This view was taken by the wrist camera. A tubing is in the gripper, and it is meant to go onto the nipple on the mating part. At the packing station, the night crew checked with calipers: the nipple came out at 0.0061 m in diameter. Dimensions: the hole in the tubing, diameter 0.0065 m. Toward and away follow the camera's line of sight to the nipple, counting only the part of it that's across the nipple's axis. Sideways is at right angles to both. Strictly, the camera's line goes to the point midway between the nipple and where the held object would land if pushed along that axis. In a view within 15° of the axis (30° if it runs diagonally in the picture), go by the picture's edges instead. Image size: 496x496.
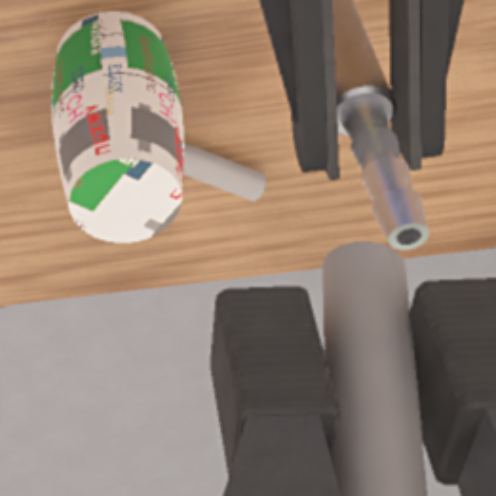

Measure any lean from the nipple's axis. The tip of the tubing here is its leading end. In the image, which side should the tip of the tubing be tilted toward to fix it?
Left
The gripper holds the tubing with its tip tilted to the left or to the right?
The tip is tilted to the right.
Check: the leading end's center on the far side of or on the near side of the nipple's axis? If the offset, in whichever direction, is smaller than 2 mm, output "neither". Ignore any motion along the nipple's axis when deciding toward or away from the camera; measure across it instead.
neither
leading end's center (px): (363, 266)
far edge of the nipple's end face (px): (412, 248)
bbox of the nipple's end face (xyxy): [388, 223, 428, 249]
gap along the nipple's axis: 2 mm
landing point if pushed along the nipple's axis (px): (359, 253)
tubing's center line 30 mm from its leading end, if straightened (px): (437, 493)
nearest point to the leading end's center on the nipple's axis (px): (413, 249)
